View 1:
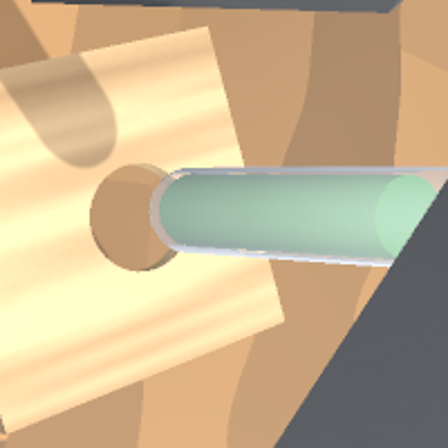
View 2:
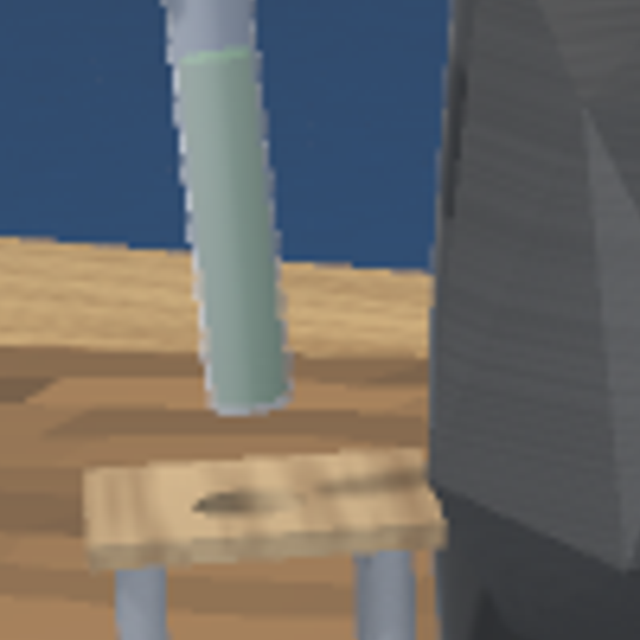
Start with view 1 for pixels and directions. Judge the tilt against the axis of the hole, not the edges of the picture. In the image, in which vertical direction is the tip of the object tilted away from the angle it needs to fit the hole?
Up
